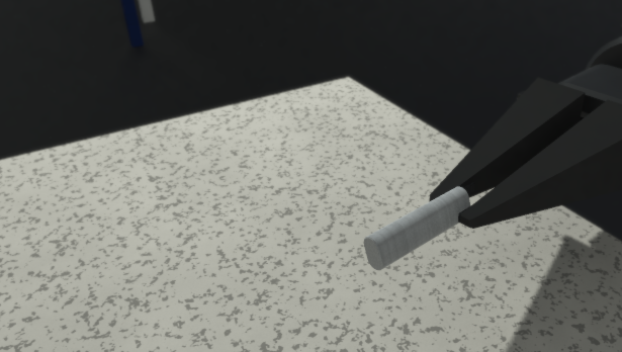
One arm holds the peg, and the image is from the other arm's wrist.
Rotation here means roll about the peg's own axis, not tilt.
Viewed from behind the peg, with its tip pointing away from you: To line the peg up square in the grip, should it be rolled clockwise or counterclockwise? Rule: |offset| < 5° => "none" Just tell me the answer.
counterclockwise
